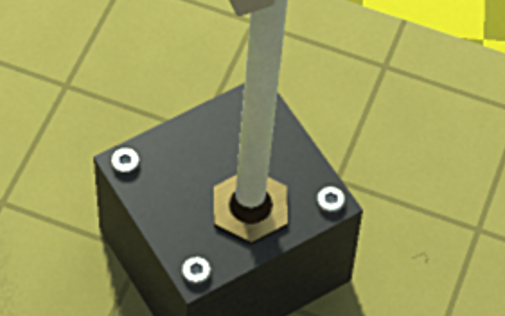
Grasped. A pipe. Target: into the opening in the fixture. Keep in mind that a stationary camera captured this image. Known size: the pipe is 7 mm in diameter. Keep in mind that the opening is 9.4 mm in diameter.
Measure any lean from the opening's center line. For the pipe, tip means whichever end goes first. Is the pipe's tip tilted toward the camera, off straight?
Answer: No.
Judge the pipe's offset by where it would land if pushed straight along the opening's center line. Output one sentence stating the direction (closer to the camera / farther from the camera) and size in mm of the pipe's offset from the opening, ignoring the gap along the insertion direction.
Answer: The pipe is 2.0 mm farther from the camera.
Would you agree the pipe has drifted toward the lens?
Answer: No
